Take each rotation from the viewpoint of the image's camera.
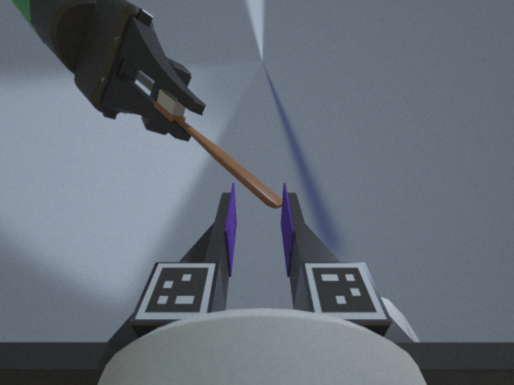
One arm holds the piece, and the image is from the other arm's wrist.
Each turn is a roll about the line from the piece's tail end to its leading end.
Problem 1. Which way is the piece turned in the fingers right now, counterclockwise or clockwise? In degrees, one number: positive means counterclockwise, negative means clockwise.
10
